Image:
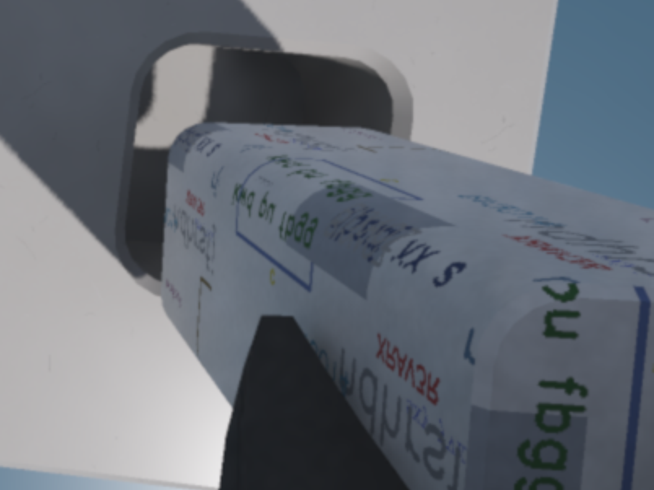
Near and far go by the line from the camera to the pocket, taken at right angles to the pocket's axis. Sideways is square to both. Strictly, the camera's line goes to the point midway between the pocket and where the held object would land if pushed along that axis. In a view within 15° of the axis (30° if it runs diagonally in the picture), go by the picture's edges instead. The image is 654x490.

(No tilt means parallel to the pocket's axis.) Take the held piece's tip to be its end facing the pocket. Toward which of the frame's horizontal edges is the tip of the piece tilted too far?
Toward the top edge
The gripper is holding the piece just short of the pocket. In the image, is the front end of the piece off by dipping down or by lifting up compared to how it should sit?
up
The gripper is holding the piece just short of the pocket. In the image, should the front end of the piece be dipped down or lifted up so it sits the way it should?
down
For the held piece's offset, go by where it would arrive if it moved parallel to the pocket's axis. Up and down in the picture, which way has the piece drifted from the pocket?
Down
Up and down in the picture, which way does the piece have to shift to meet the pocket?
Up
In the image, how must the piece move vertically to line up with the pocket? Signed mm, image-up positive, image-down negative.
+6.8 mm
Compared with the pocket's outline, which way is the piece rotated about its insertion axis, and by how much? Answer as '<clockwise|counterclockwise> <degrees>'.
counterclockwise 4
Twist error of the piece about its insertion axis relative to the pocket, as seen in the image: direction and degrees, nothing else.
counterclockwise 4°
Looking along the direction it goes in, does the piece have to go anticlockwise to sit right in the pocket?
No
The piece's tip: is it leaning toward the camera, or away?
away
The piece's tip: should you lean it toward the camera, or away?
toward
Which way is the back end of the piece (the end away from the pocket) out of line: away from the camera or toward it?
Toward it
